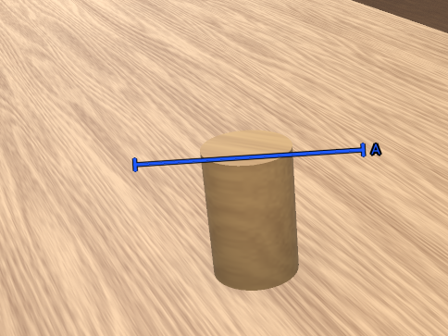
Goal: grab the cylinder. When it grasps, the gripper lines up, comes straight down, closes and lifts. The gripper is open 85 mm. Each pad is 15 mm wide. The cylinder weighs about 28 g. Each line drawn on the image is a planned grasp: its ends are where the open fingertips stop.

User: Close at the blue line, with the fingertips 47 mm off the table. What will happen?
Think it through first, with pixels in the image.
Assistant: Open fingertips: (135, 164) and (363, 149)
Way in: clear.
The fingers overlap it by 5 mm from their tips.
Width at the pads: 33 mm
Once gripped, the pads press on it head-on.
Weight: about 28 g
Center of mass: (251, 209), 2 mm horizontally from the middle of where it's gripped
The pads can hold that.
Answer: It's held firmly, and lifts cleanly.
